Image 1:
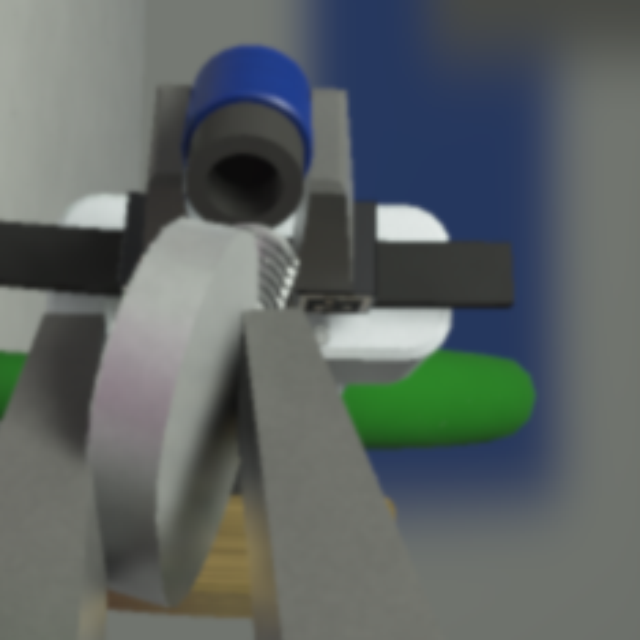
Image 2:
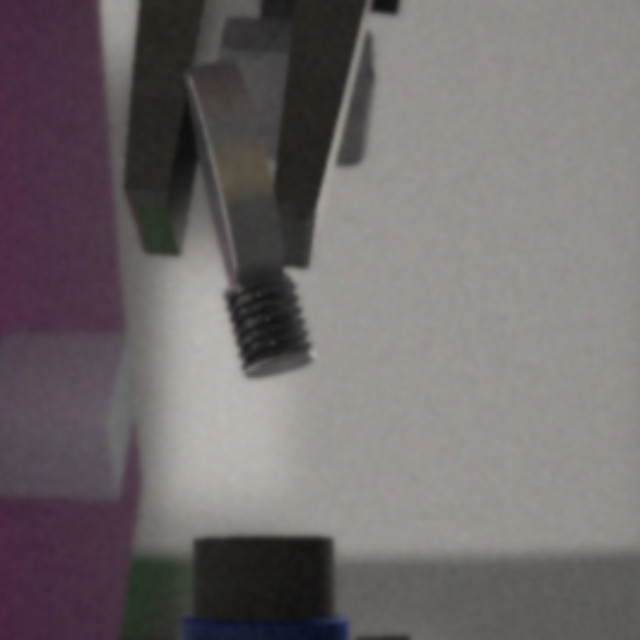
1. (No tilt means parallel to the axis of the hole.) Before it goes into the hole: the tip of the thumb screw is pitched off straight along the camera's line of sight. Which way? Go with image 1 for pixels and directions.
Toward the lens
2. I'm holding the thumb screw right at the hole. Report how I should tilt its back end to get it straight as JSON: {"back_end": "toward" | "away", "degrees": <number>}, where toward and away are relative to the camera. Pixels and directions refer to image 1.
{"back_end": "toward", "degrees": 5}
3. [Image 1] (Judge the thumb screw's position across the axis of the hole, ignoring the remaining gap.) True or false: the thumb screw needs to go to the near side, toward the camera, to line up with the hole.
False
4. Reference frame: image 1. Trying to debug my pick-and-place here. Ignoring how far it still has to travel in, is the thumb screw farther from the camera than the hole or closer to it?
Closer
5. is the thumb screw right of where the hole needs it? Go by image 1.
yes
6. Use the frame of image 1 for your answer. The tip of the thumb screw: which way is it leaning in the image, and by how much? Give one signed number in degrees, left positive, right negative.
-13°
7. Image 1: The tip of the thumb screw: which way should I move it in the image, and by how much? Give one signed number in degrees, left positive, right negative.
13°
